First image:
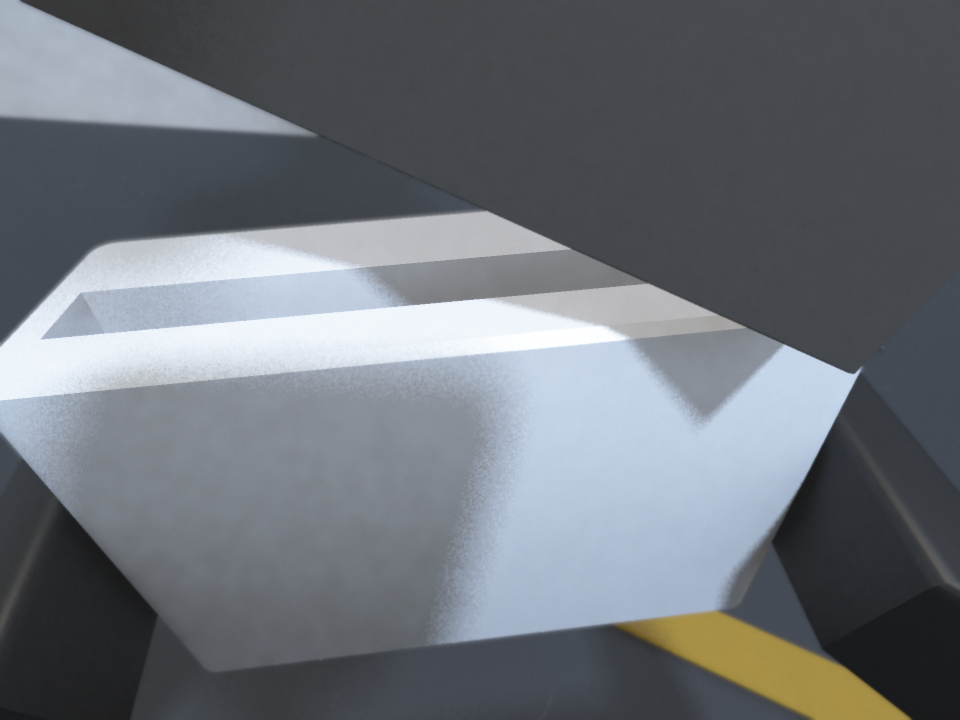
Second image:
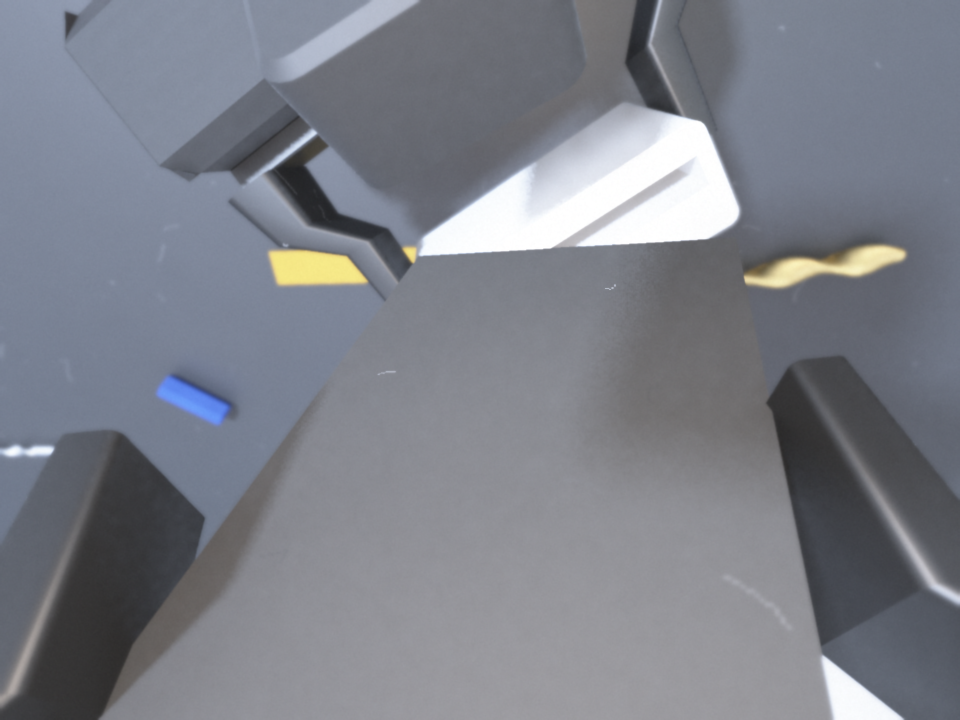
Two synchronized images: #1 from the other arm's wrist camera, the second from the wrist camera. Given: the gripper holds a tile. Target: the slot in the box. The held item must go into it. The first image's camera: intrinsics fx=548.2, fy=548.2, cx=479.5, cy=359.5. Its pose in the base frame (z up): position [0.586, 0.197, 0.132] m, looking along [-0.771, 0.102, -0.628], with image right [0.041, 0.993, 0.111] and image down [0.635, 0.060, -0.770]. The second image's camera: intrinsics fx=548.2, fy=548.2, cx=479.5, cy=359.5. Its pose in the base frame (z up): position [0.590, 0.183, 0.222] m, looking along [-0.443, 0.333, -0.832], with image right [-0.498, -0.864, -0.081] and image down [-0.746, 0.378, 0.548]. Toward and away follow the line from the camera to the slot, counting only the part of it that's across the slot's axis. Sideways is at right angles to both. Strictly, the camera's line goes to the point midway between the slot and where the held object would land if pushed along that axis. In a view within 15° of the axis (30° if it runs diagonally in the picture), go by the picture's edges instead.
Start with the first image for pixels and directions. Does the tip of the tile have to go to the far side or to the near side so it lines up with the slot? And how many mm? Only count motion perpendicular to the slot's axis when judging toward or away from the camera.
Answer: far side, 4 mm
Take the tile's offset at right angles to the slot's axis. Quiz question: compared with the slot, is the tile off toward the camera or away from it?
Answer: Toward it
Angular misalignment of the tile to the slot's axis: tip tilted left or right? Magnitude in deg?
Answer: left, 21°
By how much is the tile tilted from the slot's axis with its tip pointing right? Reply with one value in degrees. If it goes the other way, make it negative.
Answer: -21
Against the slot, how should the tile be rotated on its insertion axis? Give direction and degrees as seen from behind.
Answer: Anticlockwise 23°
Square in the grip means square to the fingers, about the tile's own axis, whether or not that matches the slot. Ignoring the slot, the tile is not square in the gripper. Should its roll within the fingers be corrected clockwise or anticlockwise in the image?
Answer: Clockwise
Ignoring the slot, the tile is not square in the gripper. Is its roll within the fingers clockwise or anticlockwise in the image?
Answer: Anticlockwise
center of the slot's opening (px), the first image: (420, 282)
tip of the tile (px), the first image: (436, 168)
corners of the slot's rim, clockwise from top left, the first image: (81, 292), (738, 234), (777, 271), (39, 339)
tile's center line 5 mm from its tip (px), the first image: (455, 98)
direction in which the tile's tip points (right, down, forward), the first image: [-0.31, 0.74, 0.60]
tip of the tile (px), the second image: (564, 262)
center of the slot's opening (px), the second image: (572, 252)
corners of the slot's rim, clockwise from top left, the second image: (446, 313), (697, 154), (710, 185), (463, 337)
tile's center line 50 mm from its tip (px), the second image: (511, 439)
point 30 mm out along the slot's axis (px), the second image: (606, 306)
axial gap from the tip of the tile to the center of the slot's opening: 12 mm
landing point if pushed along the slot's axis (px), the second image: (554, 244)
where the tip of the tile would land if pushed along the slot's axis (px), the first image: (448, 302)
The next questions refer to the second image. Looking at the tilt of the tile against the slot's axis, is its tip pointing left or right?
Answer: right
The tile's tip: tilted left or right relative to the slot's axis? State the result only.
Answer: right
